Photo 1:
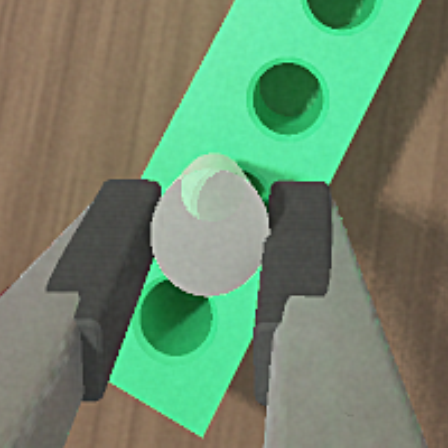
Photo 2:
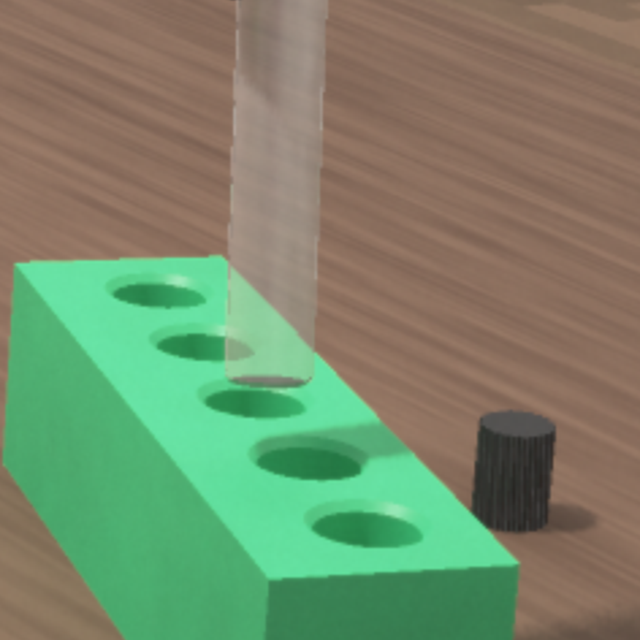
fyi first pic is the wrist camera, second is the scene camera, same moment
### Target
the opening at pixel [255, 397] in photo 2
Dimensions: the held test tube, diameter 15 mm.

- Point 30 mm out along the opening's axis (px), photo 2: (268, 235)
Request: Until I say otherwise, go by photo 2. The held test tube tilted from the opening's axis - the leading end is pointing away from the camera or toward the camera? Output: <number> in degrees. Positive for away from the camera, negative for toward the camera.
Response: -10
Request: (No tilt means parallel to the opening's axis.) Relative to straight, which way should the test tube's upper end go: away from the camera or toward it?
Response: Its upper end should go toward the camera.
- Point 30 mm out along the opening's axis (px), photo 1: (286, 114)
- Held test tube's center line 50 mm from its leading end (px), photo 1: (212, 205)
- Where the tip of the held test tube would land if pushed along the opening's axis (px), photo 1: (218, 176)
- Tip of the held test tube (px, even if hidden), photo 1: (213, 186)
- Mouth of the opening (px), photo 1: (287, 99)
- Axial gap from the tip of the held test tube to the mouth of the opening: 12.1 mm
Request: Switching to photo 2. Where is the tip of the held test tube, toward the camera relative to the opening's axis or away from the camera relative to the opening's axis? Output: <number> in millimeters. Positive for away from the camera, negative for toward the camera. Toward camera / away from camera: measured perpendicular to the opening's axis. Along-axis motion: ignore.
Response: -25.6
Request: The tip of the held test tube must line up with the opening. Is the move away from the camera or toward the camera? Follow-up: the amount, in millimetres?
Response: Away, 25.6 mm
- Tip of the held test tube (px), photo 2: (268, 381)
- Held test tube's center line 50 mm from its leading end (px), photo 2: (279, 87)
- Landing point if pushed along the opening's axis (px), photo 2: (263, 449)
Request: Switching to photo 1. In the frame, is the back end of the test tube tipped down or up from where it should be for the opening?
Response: up
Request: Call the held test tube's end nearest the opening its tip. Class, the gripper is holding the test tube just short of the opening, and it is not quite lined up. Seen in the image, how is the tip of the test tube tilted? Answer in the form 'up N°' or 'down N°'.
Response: down 8°
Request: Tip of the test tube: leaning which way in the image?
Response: Left
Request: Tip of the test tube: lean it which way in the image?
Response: Right
